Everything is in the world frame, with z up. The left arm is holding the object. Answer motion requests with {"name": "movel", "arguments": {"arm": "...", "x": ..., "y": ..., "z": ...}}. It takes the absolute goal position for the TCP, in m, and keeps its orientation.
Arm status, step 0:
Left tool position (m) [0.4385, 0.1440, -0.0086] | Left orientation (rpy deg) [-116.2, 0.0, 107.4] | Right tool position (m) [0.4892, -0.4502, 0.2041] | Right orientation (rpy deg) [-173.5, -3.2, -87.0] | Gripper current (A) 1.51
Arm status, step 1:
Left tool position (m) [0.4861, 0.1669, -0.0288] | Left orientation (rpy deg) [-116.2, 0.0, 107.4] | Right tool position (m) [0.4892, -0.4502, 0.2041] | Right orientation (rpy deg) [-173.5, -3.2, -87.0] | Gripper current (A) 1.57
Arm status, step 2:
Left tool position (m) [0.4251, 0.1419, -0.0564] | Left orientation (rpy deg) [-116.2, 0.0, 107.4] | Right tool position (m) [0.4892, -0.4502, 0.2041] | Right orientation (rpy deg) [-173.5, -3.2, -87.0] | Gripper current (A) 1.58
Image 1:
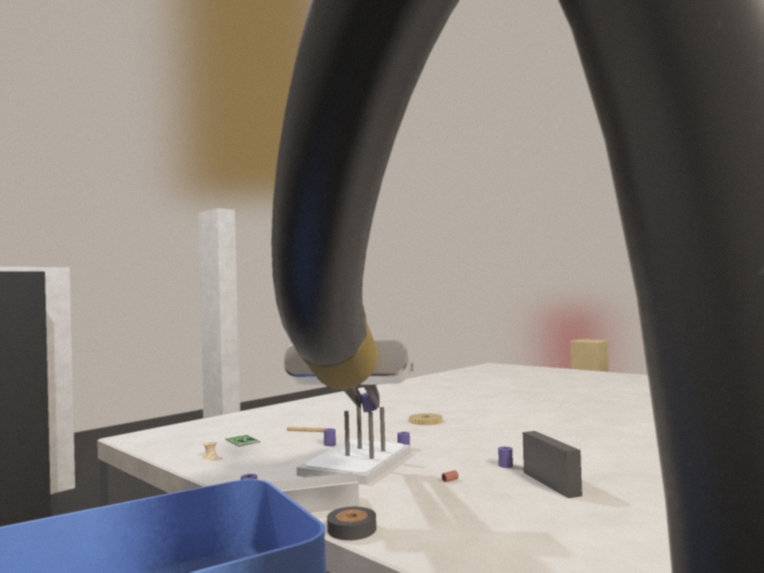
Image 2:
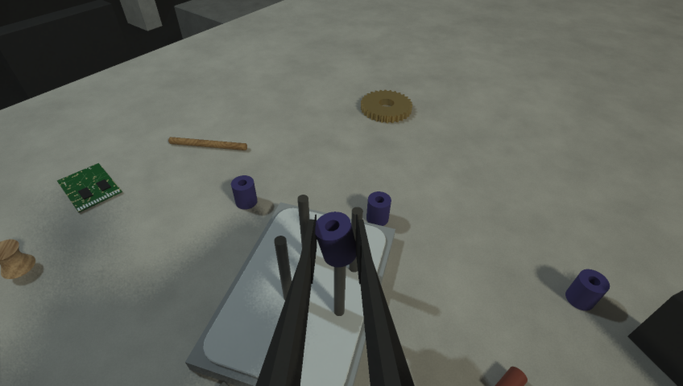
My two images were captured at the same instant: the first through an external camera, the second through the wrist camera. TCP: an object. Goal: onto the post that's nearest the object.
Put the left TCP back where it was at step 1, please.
{"name": "movel", "arguments": {"arm": "left", "x": 0.4861, "y": 0.1669, "z": -0.0288}}
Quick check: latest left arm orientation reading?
[-116.2, 0.0, 107.4]
